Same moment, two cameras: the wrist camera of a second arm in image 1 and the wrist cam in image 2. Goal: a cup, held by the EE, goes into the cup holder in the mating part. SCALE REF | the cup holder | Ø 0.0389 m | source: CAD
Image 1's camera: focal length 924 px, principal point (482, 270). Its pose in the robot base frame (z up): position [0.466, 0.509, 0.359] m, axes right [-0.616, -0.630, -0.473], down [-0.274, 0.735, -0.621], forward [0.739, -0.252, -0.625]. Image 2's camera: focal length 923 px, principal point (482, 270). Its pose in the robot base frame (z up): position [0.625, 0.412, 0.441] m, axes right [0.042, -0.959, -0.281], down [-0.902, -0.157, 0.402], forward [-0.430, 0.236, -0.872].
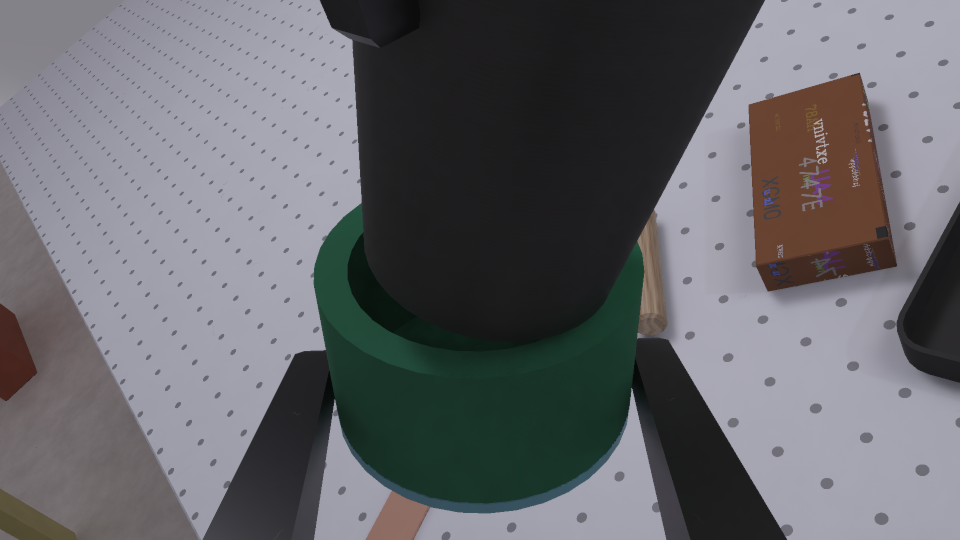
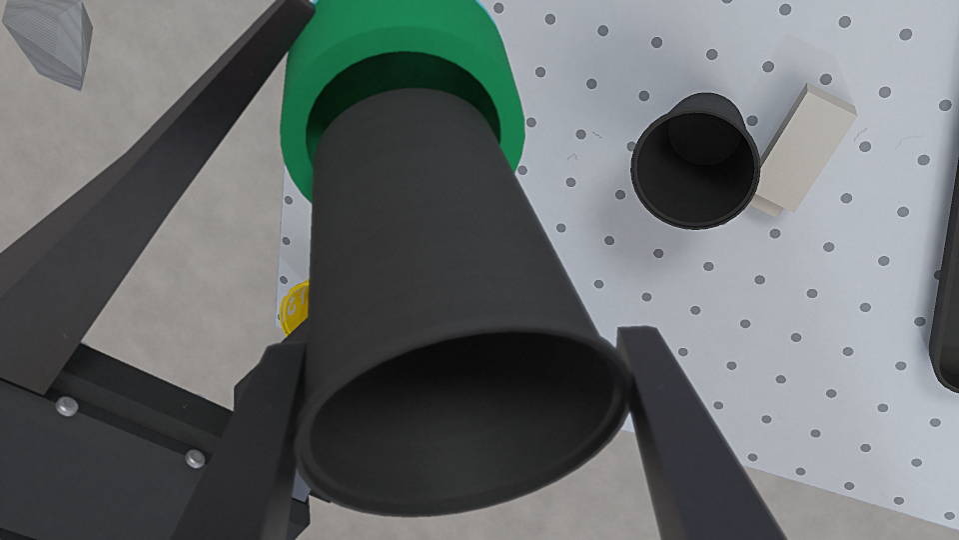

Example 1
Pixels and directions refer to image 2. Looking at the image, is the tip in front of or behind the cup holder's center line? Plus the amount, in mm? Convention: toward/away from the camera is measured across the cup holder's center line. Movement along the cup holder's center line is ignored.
Behind, 3 mm
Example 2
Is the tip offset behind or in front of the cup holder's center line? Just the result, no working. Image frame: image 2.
Behind
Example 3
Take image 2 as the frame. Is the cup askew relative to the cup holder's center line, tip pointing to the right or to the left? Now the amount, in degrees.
Left, 5°
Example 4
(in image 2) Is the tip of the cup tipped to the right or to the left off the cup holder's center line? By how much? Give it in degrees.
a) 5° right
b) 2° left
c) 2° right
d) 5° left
d
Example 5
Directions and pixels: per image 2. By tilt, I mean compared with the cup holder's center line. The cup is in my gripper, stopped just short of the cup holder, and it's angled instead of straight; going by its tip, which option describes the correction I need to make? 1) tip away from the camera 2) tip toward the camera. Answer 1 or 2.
1
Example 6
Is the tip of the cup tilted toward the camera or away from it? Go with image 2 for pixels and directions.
toward
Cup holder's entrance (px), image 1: (478, 259)
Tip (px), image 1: (490, 248)
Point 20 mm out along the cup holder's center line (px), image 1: (474, 144)
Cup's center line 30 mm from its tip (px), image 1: (530, 67)
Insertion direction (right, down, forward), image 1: [0.03, 0.77, 0.63]
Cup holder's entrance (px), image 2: (404, 140)
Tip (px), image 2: (405, 162)
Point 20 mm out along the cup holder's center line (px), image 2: (410, 198)
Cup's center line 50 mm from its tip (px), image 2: (452, 366)
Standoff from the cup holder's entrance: 4 mm
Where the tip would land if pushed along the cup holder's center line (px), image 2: (404, 152)
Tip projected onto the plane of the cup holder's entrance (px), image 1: (491, 268)
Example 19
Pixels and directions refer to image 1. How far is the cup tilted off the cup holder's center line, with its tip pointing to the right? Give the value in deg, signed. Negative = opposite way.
-10
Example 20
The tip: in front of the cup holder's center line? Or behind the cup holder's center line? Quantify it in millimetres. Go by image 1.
In front, 2 mm
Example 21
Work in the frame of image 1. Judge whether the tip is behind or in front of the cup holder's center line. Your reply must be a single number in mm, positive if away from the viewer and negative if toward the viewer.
-2
